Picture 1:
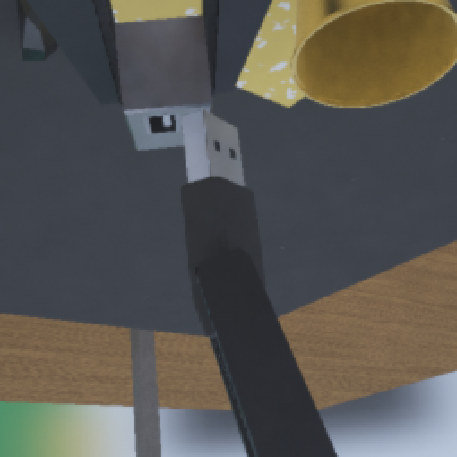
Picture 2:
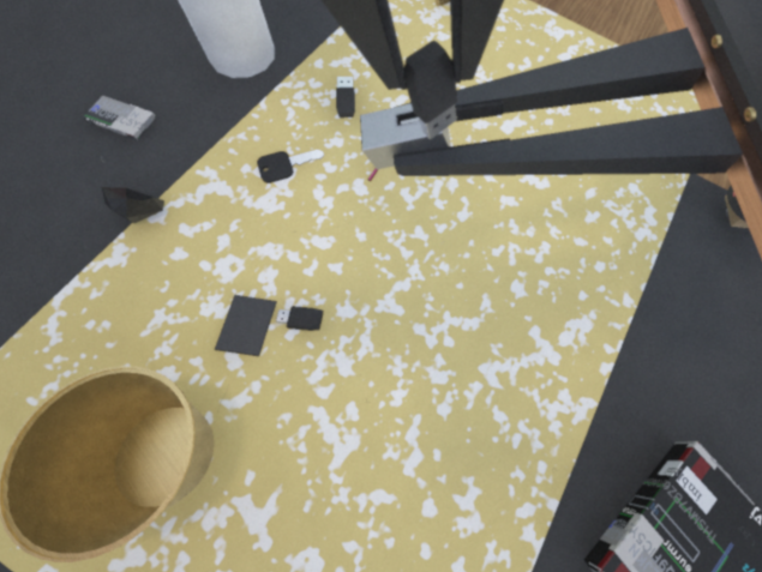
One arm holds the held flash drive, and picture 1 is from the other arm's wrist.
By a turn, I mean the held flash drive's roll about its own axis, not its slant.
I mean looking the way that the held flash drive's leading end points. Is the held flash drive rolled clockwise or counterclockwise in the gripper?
Counterclockwise
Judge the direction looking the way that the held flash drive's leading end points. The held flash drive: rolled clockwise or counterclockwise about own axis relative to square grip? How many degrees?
31 deg counterclockwise
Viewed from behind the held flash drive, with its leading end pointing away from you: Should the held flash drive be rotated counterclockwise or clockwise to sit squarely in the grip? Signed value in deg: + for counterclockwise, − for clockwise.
-31
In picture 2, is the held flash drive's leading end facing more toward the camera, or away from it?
Away
